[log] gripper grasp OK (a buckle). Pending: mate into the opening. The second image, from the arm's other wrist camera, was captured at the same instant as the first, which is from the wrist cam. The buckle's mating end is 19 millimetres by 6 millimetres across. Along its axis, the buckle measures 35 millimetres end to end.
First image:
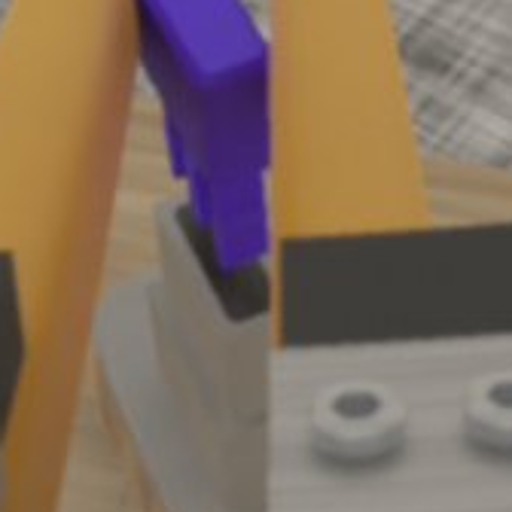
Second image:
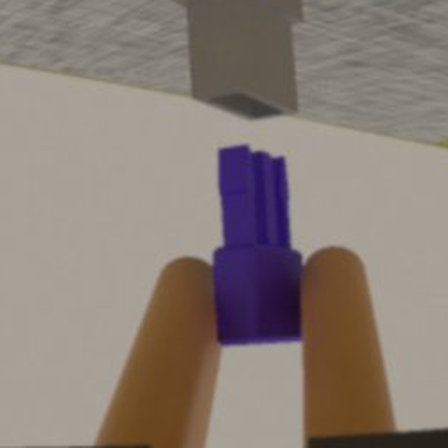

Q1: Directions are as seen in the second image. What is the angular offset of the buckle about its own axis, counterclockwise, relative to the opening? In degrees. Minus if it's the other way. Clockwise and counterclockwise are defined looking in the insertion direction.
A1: 0

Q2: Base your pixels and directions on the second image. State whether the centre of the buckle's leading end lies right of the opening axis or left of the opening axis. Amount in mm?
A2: right, 0.4 mm

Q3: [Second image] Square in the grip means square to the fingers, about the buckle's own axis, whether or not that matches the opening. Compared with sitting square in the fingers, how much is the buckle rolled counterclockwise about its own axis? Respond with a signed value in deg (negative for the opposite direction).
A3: 23
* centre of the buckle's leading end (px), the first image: (219, 210)
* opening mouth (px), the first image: (226, 256)
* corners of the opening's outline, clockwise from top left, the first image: (170, 209), (221, 190), (285, 305), (231, 326)
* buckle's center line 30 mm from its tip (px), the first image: (200, 35)
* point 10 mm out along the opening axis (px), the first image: (221, 205)
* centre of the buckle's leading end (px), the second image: (252, 152)
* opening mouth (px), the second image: (247, 106)
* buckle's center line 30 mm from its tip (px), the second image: (262, 315)
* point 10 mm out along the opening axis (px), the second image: (251, 158)
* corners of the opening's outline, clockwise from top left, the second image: (204, 99), (239, 92), (287, 113), (254, 118)
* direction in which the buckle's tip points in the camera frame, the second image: [-0.05, -0.99, 0.12]
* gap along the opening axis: 8.9 mm
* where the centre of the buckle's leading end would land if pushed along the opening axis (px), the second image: (249, 106)
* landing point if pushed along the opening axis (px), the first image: (223, 255)
